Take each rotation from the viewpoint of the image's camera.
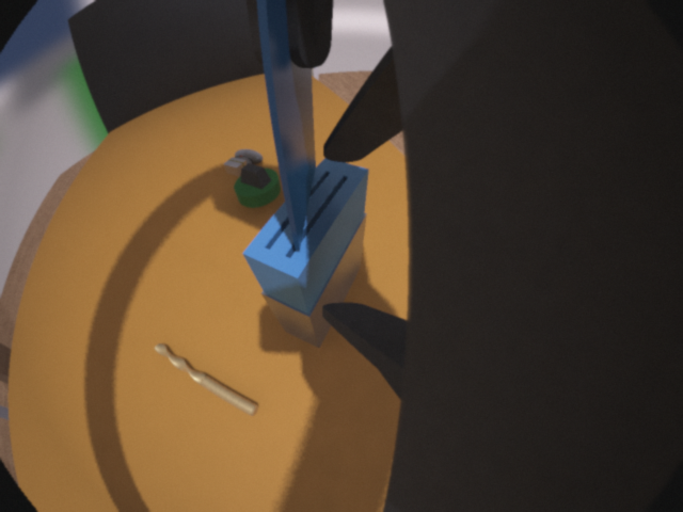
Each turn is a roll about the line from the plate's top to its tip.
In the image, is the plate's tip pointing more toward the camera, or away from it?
Away
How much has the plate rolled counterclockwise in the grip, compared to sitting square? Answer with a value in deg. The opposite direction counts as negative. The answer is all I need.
25
